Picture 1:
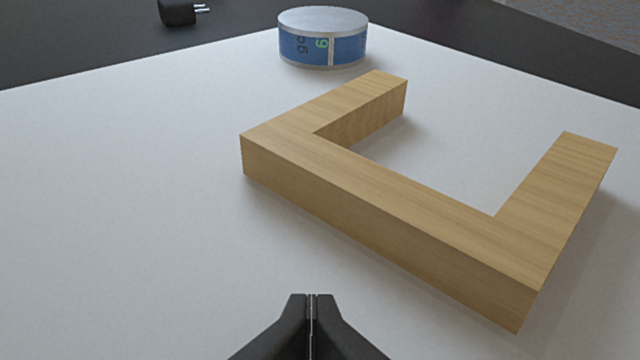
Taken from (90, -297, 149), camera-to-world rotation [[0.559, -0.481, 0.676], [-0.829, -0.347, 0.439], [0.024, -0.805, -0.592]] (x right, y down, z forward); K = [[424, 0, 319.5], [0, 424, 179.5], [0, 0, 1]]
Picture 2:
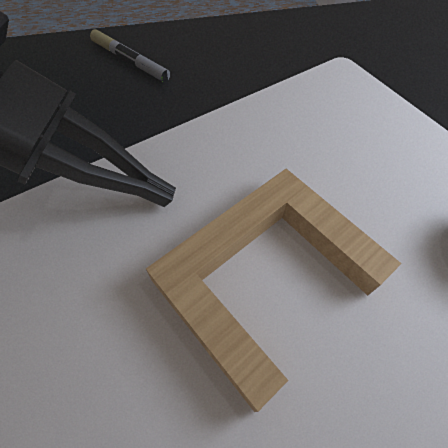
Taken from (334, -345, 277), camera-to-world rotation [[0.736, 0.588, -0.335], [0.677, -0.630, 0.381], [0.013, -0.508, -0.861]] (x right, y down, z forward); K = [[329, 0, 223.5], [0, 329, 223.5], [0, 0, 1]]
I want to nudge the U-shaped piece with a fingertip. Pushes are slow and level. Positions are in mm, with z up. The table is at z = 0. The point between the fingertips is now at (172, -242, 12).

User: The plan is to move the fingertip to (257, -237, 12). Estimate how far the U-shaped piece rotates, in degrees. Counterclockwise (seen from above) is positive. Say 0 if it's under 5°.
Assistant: 0
